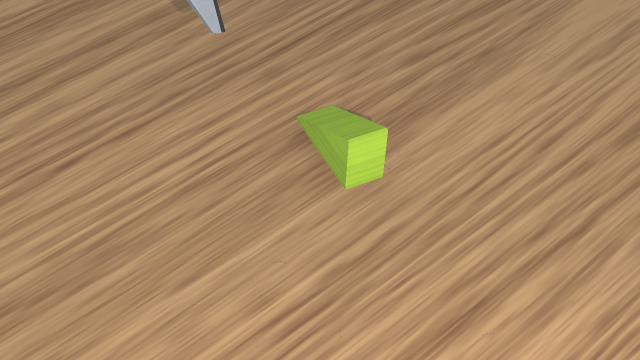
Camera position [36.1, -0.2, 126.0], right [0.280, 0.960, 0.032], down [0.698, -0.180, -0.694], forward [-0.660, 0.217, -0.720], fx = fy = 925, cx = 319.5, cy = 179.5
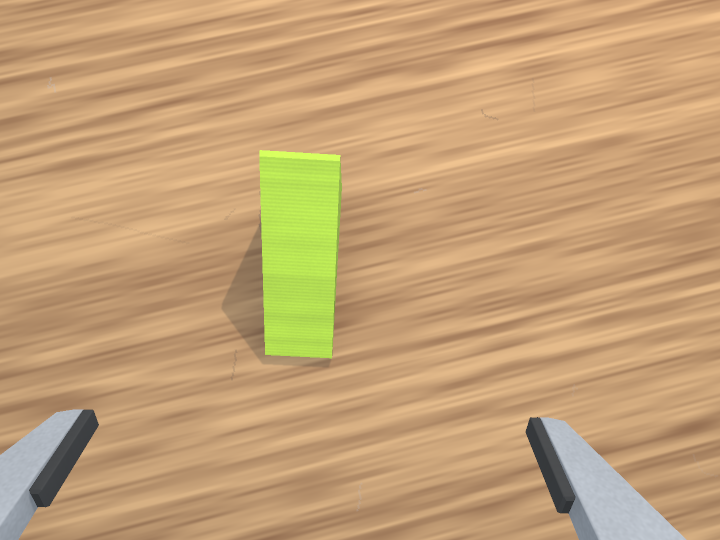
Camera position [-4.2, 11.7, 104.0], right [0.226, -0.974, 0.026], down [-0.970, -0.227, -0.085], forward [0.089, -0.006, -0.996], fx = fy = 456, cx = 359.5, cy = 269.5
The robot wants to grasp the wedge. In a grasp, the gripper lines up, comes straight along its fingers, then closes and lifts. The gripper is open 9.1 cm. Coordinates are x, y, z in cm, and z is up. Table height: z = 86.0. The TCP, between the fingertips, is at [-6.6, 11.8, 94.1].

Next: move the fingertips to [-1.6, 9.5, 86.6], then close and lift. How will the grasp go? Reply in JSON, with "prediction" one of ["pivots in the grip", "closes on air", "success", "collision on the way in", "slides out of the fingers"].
{"prediction": "collision on the way in"}

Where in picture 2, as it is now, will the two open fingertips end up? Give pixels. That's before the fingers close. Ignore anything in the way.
[299, 252] and [534, 258]

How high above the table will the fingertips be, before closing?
0.6 cm

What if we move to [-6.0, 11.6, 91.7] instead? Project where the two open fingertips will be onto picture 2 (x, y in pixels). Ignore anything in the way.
[161, 373] and [502, 380]
